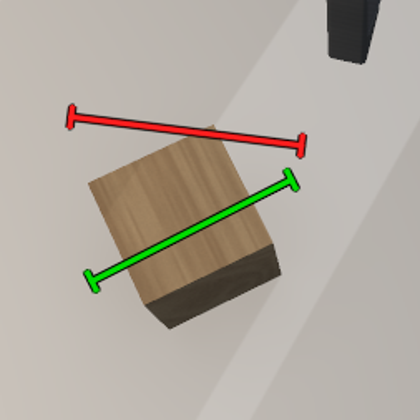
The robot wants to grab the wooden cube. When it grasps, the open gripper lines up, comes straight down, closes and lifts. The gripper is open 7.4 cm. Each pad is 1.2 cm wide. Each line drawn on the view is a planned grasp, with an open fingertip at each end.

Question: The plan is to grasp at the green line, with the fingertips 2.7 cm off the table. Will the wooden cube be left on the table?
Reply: No.
